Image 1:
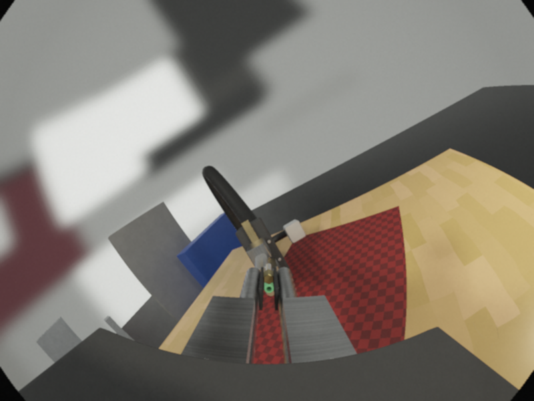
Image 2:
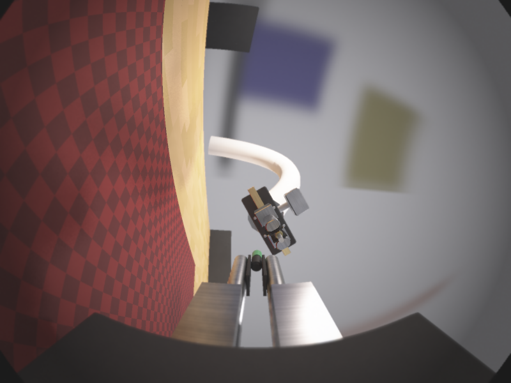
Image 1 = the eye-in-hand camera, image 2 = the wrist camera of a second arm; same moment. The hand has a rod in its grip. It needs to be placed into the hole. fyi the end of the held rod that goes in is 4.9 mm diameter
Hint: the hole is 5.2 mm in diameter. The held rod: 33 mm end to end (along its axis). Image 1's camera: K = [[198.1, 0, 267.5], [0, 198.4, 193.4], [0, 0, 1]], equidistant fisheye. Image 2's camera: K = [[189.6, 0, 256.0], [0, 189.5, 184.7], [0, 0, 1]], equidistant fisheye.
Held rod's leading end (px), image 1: x=268, y=265
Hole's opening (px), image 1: x=269, y=289
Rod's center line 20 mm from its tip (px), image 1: x=268, y=273
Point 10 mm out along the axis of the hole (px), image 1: x=269, y=293
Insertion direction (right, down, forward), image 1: [-0.03, 0.07, 1.00]
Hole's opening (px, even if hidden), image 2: x=257, y=254
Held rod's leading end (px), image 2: x=281, y=240
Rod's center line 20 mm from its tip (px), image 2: x=279, y=235
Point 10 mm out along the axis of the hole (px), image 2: x=257, y=250
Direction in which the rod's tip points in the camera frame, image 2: [-0.02, -0.04, -1.00]
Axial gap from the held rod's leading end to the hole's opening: 5.5 mm
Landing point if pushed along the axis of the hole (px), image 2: x=282, y=241
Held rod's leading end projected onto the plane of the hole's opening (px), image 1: x=268, y=264

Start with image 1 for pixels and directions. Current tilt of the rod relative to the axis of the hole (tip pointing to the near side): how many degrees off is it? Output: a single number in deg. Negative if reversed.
1

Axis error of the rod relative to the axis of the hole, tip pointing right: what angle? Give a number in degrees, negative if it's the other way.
2

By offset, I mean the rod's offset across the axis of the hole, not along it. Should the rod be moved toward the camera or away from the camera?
away from the camera

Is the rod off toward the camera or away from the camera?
toward the camera

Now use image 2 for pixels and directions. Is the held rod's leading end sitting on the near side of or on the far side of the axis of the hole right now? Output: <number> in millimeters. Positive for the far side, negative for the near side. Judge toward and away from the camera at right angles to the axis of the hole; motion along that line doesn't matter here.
-8.9

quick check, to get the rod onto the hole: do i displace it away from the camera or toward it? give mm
away from the camera, 8.9 mm

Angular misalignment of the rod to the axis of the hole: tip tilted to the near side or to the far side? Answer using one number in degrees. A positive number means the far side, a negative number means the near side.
-2
